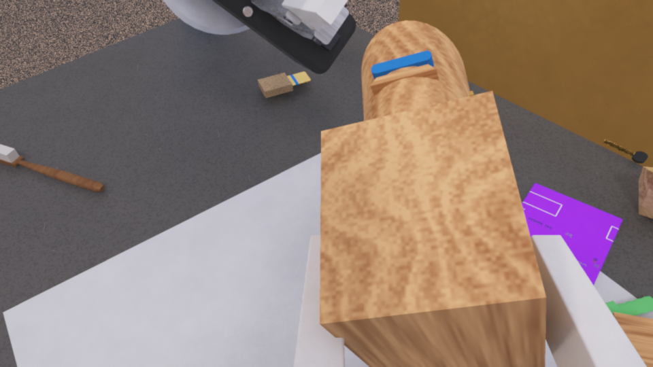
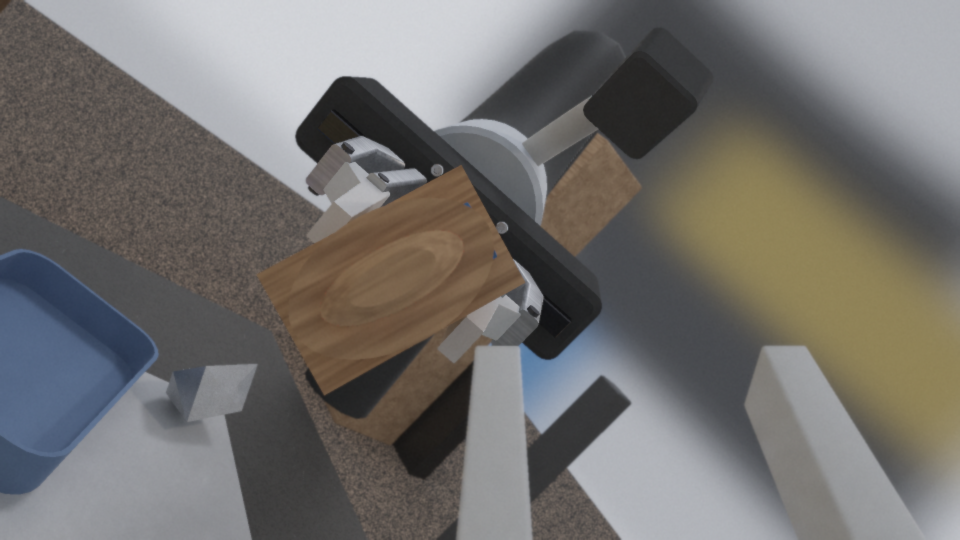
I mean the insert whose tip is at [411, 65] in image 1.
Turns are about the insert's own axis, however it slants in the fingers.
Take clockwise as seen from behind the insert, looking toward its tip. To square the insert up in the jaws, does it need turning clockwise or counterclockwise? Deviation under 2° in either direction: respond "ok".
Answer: clockwise

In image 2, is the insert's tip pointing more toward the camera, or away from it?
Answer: toward

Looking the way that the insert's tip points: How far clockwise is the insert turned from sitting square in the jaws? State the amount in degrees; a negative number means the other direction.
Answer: -20.0
